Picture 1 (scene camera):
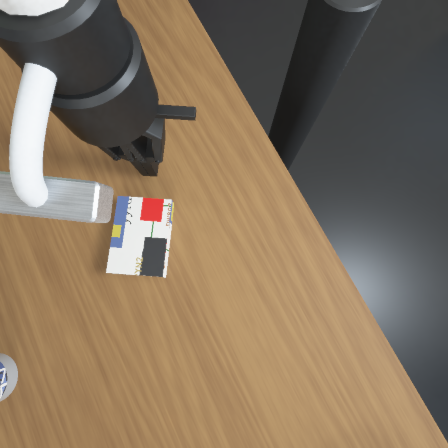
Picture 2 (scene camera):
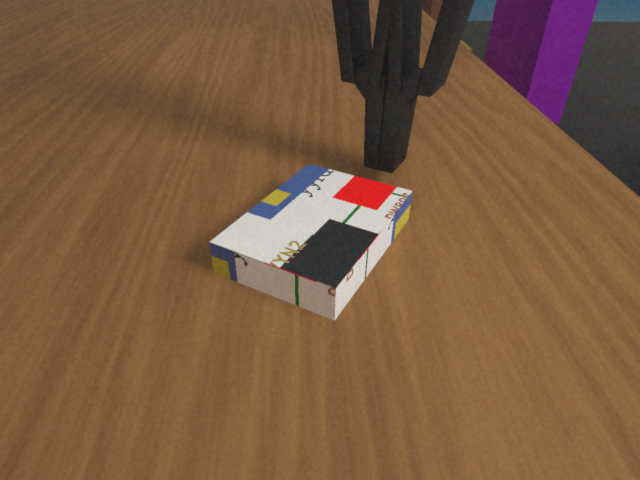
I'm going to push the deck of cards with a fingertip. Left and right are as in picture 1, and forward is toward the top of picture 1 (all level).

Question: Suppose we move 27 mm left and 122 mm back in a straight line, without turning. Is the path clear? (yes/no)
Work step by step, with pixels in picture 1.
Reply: Path of the gripper's tip: [150, 166] to [119, 277]
Height above the table: 8 mm to 8 mm
After 28 mm, a finger hits the deck of cards at [132, 197].
Answer: no
